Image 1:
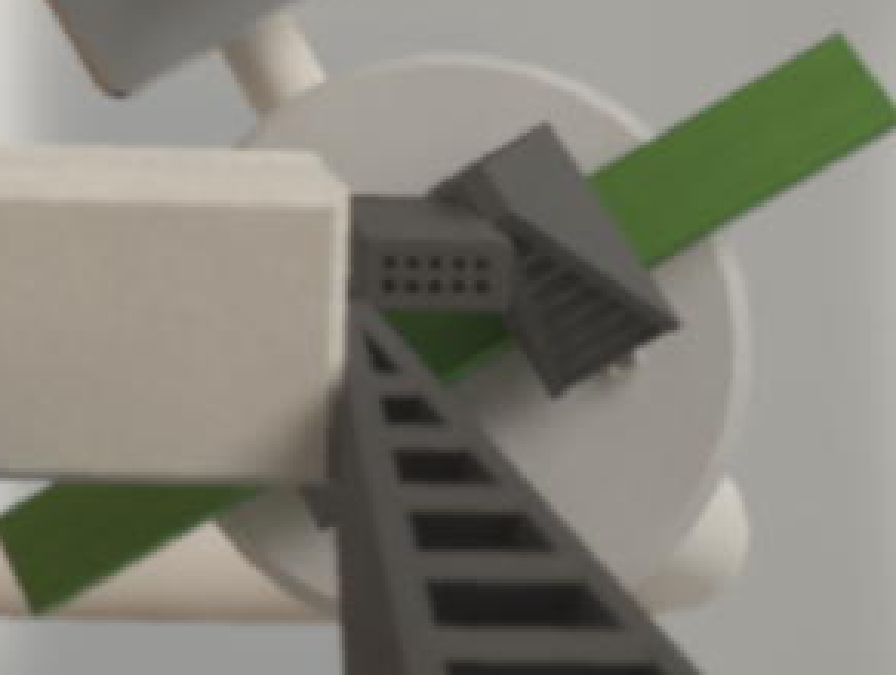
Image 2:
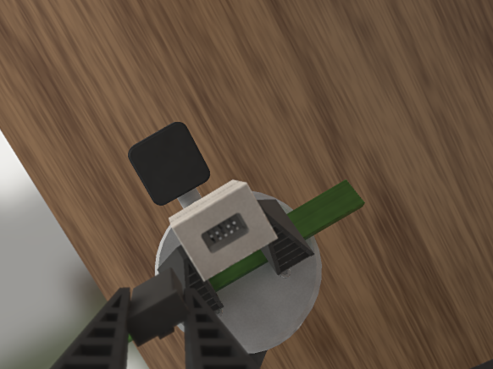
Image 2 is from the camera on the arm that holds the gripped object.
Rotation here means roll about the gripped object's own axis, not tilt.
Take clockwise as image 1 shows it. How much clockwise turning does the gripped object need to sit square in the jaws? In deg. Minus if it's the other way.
-31.3

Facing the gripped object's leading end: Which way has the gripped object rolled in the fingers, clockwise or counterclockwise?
Clockwise
